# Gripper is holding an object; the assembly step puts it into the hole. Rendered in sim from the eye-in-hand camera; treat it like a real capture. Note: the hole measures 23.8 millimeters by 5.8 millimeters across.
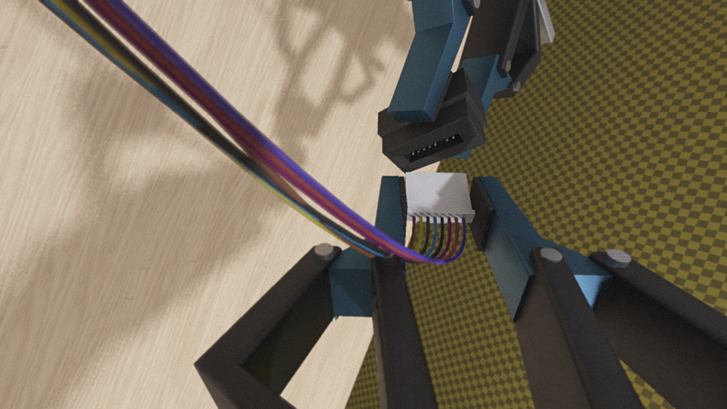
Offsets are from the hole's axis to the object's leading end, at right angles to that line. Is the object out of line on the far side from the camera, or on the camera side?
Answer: On the far side from the camera, 4.9 mm.

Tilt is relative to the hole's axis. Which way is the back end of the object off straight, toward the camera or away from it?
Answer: Toward the camera, by 6.9°.

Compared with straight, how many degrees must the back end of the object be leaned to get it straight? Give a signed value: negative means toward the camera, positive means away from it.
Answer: +6.9°

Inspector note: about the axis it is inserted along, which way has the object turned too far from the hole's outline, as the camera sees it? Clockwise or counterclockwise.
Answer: clockwise

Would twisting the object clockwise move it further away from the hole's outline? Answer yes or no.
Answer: Yes

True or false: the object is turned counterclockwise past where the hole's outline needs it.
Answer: False
